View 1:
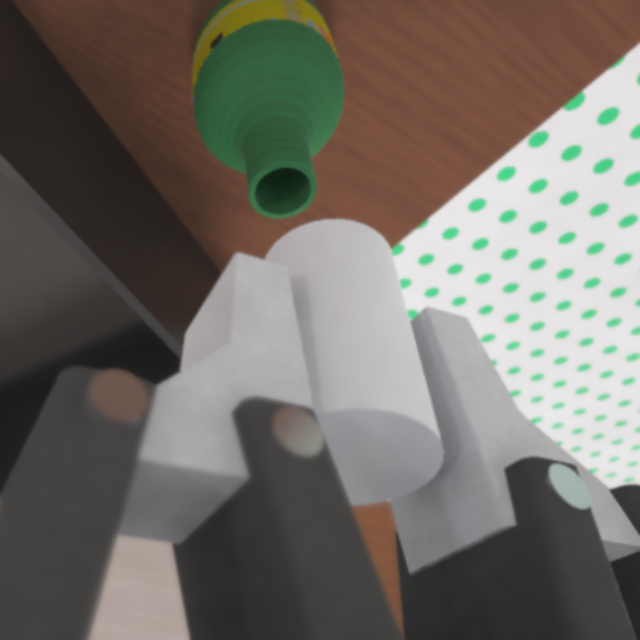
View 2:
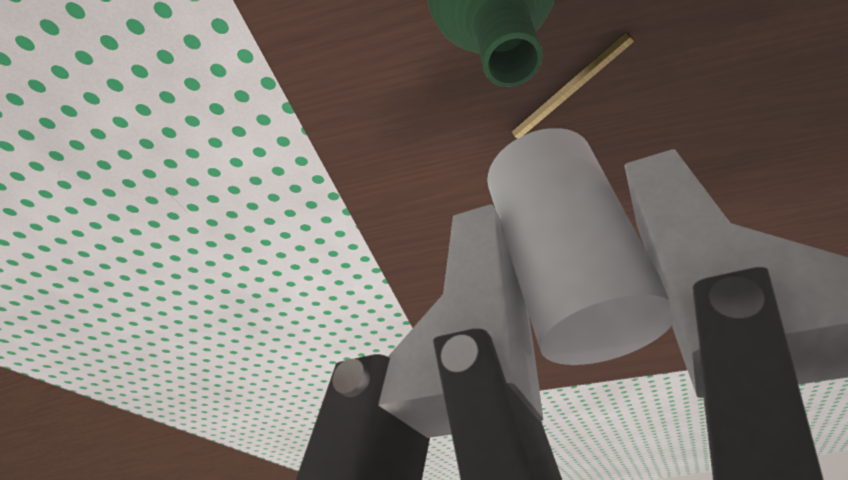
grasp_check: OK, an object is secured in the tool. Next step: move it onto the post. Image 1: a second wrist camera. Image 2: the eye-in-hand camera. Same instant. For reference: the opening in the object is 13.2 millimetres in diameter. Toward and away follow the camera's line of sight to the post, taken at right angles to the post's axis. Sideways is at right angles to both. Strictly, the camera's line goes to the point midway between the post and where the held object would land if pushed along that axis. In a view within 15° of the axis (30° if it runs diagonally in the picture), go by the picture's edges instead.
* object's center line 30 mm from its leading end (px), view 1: (350, 454)
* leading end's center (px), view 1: (325, 271)
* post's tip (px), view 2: (513, 61)
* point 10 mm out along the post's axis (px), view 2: (522, 93)
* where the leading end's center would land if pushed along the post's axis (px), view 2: (514, 84)
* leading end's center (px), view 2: (538, 169)
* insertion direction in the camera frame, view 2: [-0.05, -0.78, 0.63]
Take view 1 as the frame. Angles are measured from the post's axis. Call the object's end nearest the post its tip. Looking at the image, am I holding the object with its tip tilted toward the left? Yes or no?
No
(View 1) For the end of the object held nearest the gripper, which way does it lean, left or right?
left
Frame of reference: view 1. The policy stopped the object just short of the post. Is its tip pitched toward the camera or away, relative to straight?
Its tip is pitched away from the camera.
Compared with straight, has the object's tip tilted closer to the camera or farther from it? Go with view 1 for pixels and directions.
Farther from the camera.
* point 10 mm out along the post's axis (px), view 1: (289, 229)
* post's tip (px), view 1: (282, 191)
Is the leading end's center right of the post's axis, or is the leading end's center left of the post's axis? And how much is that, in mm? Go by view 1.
right, 4.0 mm
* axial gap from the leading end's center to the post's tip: 24.5 mm
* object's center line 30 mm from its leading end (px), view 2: (604, 327)
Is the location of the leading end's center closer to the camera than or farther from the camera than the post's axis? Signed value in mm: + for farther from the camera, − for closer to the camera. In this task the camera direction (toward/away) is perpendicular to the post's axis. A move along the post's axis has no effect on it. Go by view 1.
-3.0
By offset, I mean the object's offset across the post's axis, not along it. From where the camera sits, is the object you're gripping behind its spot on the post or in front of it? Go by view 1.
In front
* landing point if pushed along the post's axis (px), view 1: (303, 170)
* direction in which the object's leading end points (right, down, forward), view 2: [-0.14, -0.76, 0.63]
